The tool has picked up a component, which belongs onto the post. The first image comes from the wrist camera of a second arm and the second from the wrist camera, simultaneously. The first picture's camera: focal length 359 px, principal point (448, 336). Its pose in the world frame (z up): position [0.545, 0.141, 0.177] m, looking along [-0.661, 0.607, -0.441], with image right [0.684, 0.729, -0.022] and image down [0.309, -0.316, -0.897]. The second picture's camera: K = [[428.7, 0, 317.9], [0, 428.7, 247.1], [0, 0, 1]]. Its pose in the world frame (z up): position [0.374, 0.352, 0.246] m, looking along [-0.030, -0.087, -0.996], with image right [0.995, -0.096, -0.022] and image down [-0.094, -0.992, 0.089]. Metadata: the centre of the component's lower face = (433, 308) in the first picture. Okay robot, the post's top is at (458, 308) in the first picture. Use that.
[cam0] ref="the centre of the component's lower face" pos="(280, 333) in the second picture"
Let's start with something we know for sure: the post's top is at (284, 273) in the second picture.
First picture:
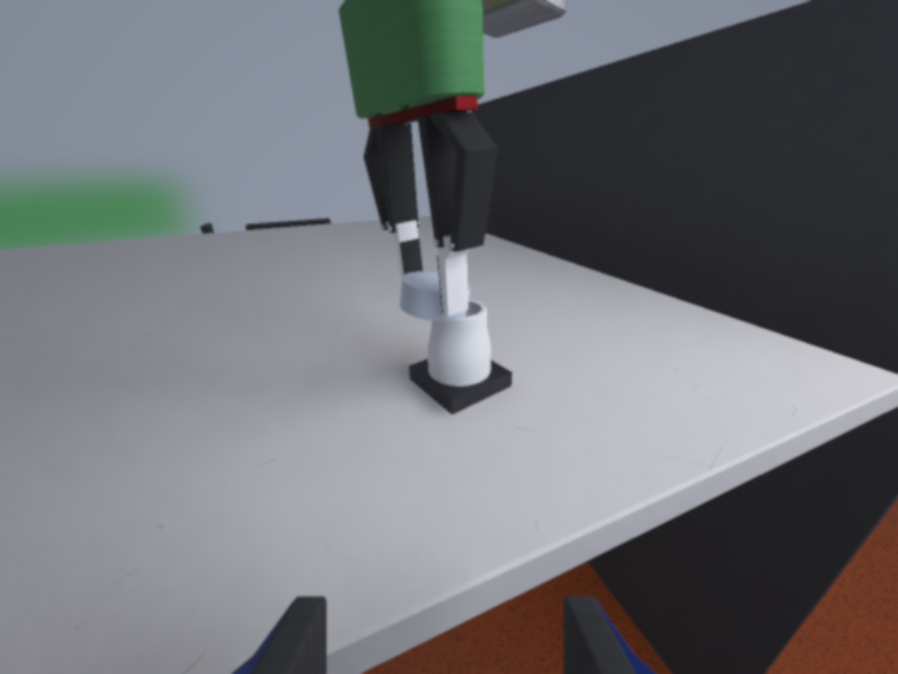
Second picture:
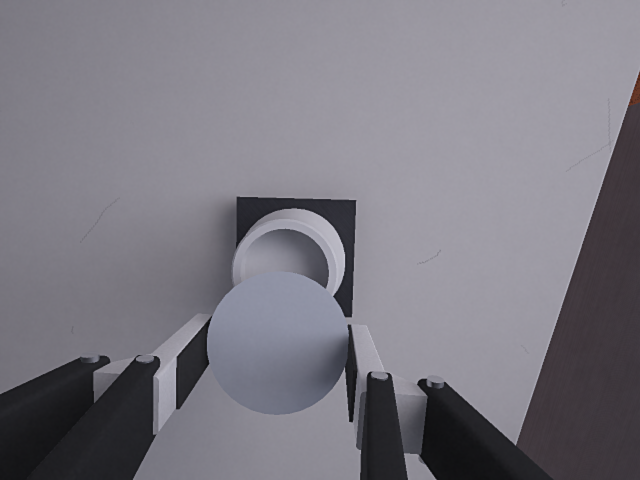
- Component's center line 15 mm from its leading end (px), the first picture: (435, 289)
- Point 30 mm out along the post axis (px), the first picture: (458, 271)
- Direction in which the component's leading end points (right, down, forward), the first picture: [-0.14, 0.90, 0.42]
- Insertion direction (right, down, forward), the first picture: [0.02, 0.90, 0.44]
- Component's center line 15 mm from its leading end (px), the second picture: (279, 339)
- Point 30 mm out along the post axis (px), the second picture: (275, 286)
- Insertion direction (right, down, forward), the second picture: [0.02, -0.09, 1.00]
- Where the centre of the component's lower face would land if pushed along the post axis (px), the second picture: (281, 330)
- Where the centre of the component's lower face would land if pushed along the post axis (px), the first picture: (433, 315)

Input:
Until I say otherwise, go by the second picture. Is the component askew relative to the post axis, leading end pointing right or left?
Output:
Left

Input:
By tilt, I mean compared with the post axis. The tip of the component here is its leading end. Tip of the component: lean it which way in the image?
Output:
Right

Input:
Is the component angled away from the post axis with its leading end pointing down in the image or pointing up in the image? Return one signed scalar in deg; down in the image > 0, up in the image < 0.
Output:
8

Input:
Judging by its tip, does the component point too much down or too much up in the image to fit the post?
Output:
down

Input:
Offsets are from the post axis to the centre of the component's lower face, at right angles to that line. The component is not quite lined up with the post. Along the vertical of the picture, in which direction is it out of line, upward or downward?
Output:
Downward

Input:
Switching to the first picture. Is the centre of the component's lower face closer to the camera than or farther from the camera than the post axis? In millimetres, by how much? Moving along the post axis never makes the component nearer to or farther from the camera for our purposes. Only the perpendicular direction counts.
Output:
13.3 mm closer

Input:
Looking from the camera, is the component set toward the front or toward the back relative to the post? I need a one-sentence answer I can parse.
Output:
It is set toward the front.
